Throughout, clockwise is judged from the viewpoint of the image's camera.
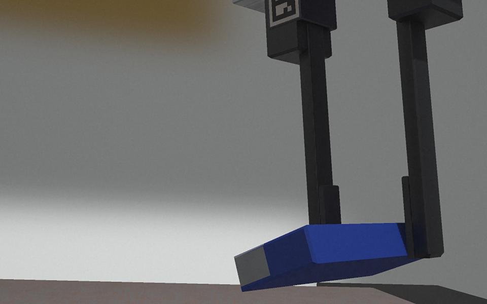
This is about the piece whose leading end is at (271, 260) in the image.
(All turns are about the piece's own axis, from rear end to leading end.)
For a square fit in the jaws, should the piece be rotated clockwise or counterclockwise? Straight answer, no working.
clockwise
